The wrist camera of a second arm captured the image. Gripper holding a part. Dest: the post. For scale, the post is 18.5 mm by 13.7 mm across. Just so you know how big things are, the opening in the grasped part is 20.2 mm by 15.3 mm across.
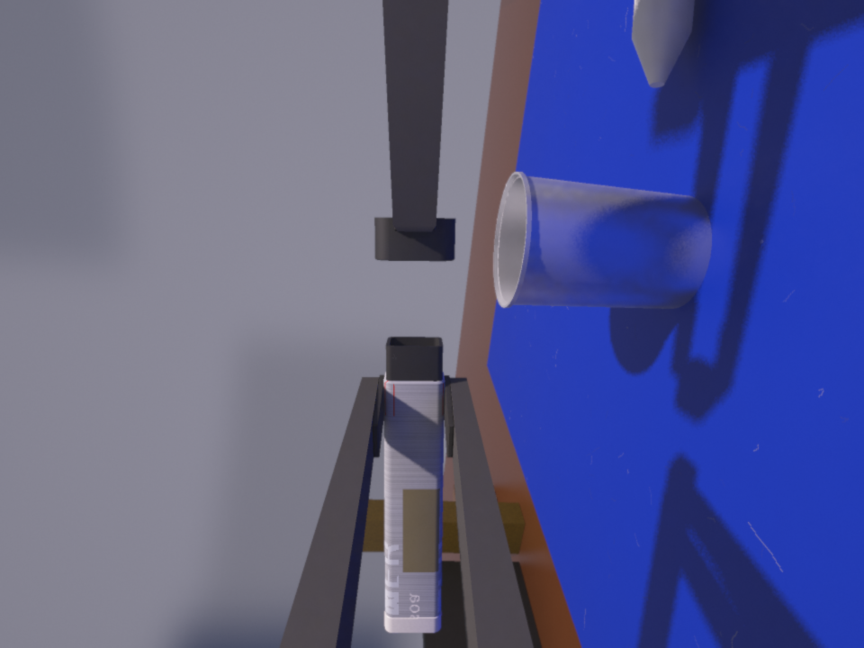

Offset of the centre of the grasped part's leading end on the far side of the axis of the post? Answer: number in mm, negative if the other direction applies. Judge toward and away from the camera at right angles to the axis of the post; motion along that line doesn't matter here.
0.0
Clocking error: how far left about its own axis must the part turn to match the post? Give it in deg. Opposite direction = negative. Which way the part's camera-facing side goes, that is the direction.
0.0
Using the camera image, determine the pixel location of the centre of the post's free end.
(414,341)
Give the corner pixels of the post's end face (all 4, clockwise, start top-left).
(388,336), (441,336), (443,346), (385,346)
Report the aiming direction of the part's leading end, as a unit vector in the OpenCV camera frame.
[-0.01, 0.98, 0.21]
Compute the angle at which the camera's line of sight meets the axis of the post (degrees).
76.1°
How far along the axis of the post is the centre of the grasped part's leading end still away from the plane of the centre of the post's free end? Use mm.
27.5 mm
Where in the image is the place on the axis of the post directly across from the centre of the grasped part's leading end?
(415,258)
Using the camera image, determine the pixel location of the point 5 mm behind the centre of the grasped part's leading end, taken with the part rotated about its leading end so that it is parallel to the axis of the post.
(415,242)
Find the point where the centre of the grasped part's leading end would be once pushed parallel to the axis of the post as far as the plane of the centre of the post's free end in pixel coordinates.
(414,341)
